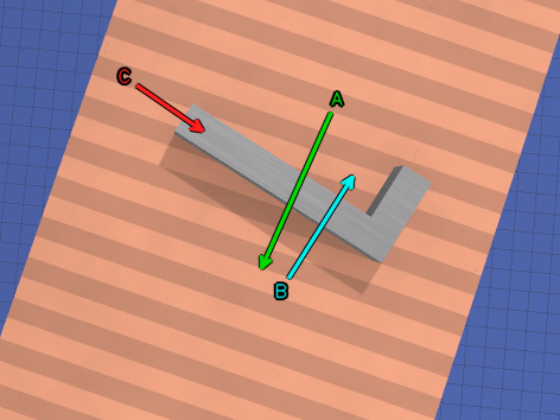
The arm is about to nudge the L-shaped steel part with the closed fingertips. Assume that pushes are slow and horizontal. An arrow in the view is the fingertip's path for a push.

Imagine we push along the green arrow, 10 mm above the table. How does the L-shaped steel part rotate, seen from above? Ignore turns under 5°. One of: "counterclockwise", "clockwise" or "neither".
counterclockwise
